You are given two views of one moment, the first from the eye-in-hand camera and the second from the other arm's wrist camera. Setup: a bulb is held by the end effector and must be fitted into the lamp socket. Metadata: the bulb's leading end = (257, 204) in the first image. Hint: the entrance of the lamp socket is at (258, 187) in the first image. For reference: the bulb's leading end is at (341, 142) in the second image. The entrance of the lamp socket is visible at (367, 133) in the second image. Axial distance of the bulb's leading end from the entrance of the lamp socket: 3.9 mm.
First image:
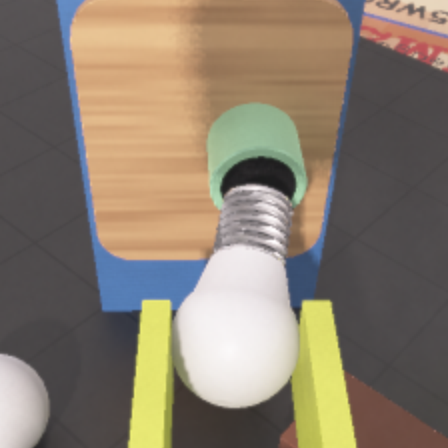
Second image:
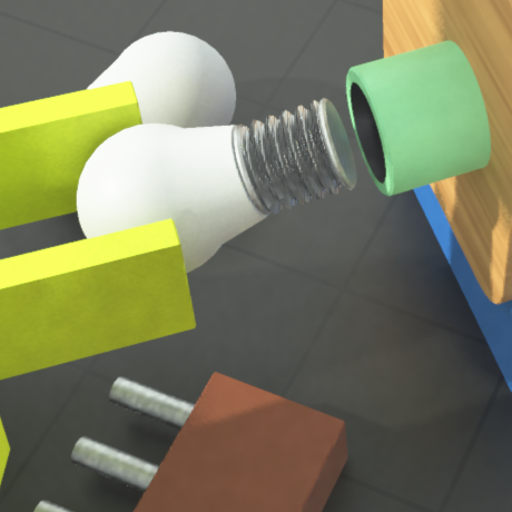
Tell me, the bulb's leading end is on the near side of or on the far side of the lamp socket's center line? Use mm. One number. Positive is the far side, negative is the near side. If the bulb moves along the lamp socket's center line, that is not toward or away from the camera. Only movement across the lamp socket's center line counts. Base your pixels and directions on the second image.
0.9
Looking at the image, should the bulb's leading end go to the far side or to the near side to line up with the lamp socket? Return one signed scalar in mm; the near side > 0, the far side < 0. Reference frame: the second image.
0.9
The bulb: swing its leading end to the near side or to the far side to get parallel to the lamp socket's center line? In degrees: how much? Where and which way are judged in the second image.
21 degrees to the far side
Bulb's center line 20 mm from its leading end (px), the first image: (242, 296)
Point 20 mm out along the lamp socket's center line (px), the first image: (268, 259)
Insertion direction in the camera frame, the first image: [-0.06, -0.72, 0.70]
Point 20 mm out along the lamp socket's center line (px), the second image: (232, 172)
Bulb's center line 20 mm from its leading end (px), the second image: (212, 183)
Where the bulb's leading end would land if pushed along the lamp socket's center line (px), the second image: (367, 135)
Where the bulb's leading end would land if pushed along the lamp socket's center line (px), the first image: (256, 191)
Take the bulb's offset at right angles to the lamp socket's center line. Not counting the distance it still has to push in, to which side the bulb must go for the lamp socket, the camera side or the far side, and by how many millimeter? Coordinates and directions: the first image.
To the camera side, 0.8 mm.
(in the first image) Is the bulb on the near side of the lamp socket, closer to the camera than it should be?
No
